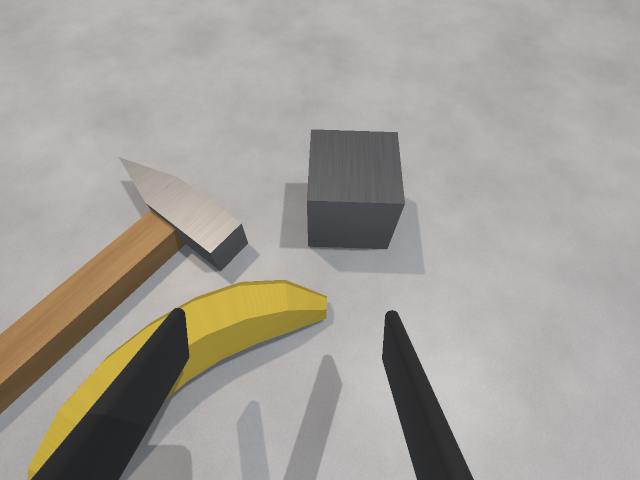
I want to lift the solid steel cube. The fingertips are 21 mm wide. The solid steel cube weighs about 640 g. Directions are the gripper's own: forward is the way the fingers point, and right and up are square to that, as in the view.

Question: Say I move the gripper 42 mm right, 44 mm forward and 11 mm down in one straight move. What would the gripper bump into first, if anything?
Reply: The banana

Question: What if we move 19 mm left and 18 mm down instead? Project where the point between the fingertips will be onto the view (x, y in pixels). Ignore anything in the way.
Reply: (233, 379)

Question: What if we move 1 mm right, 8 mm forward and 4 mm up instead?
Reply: (289, 311)
